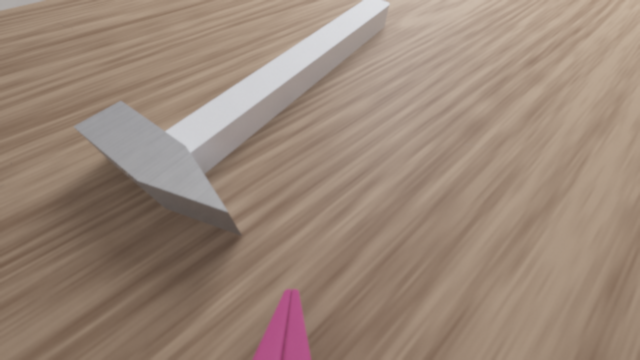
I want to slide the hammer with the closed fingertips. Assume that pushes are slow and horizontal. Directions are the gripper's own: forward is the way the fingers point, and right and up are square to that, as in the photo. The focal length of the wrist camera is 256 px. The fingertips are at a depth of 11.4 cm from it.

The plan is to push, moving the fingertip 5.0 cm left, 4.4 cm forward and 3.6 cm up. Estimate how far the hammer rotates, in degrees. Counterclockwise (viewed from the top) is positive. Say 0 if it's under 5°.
0

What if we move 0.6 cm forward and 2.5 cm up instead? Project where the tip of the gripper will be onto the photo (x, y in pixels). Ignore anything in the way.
(292, 234)

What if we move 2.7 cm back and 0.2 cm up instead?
(285, 343)
